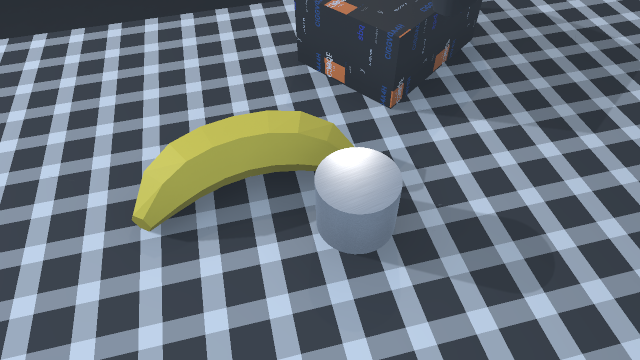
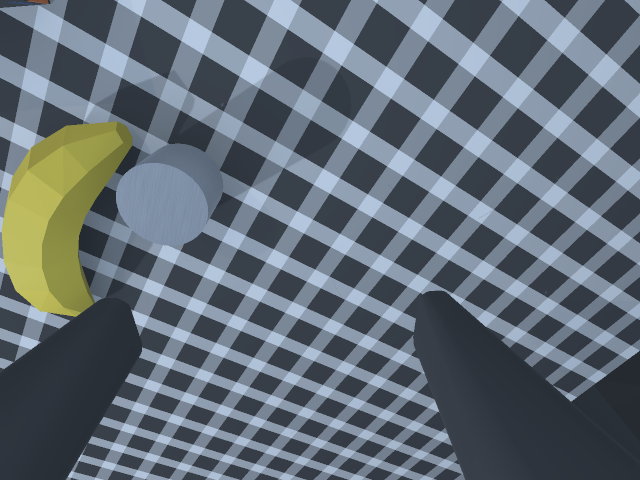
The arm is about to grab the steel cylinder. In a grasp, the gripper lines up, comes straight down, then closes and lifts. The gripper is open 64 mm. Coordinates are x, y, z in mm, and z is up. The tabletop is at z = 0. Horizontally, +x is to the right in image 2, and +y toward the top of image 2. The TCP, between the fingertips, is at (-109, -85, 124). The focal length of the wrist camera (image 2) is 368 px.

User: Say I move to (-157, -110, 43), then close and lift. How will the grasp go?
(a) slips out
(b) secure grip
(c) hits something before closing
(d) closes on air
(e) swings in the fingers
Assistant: d
